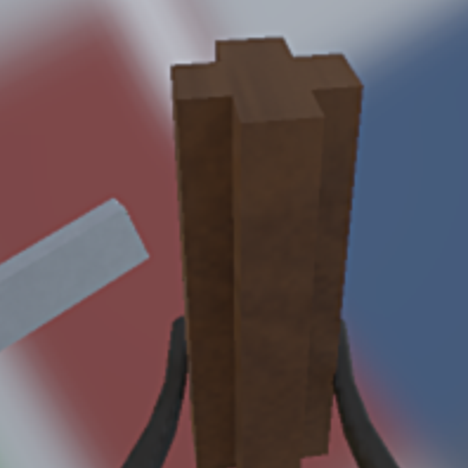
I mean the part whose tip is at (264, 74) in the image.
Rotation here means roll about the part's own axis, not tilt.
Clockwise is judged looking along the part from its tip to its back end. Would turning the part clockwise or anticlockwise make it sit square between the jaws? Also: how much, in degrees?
10° clockwise

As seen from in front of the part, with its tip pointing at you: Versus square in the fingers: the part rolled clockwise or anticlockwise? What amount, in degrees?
10° anticlockwise

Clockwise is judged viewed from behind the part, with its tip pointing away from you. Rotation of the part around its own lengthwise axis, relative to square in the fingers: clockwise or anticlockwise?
clockwise
